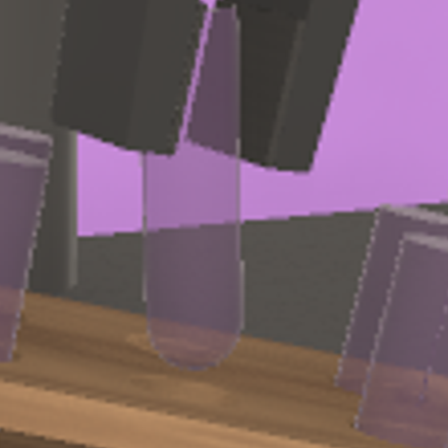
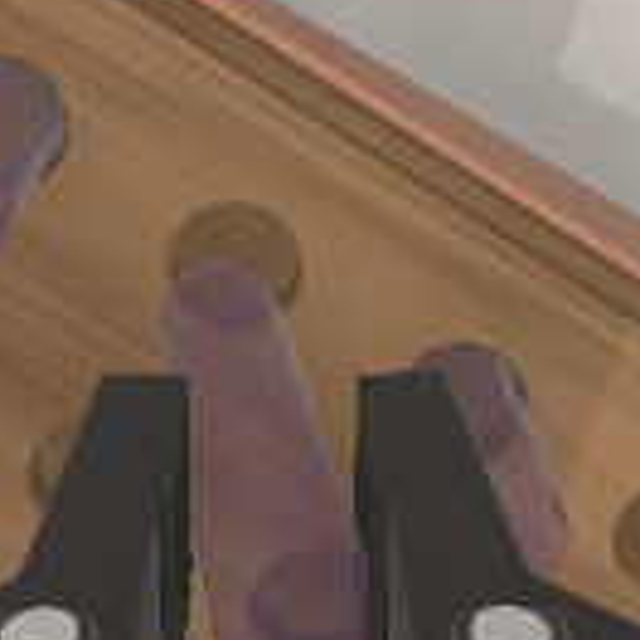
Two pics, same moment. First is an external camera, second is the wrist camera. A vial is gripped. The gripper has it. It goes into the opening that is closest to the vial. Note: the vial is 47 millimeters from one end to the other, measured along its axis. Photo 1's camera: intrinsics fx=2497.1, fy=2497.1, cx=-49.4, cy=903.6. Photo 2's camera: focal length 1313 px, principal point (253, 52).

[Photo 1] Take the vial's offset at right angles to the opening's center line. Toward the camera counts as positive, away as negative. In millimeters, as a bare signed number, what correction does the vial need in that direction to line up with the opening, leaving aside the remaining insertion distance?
3.3
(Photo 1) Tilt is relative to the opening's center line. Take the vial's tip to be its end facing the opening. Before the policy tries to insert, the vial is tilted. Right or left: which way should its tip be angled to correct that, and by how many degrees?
Left, 14 degrees
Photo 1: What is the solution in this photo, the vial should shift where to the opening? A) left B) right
A
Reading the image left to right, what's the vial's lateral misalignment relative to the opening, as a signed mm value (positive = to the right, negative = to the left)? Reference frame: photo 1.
+0.9 mm
